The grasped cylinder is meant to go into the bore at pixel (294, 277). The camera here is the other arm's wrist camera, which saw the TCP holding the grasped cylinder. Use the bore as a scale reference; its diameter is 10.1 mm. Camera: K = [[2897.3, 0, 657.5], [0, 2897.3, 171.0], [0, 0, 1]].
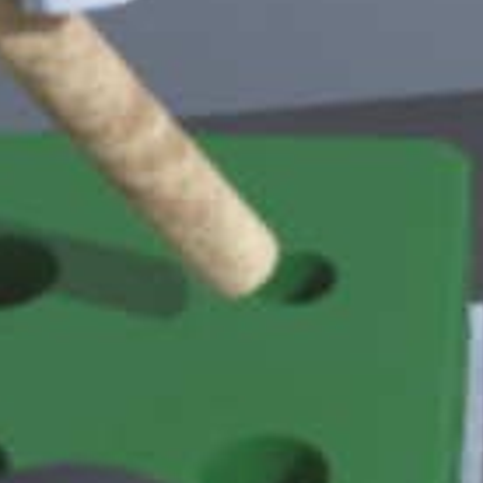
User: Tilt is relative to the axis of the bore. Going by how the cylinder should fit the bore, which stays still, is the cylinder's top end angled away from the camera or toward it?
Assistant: The top end is angled 16 degrees toward the camera.
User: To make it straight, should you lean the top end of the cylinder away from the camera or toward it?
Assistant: away
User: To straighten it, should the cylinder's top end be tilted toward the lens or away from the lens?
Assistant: Away from the lens, 16 degrees.
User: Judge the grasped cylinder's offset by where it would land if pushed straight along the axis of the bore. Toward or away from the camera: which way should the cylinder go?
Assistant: Away from the camera
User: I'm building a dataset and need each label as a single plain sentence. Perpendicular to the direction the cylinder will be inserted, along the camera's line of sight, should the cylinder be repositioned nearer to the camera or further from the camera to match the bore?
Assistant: It should be repositioned further from the camera.
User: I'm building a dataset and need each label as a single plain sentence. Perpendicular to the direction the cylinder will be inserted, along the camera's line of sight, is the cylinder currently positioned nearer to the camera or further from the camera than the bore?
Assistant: It is positioned nearer to the camera.
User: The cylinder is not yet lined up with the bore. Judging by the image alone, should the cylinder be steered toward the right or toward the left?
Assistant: Toward the right
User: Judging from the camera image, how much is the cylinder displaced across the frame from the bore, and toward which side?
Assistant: 6 mm toward the left
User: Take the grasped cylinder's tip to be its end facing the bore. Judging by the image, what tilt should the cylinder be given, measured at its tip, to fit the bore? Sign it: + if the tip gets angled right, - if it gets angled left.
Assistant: -24°
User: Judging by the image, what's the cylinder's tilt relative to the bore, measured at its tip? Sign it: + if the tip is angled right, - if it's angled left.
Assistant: 24°
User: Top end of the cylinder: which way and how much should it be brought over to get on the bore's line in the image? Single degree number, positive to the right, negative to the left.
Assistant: 24°
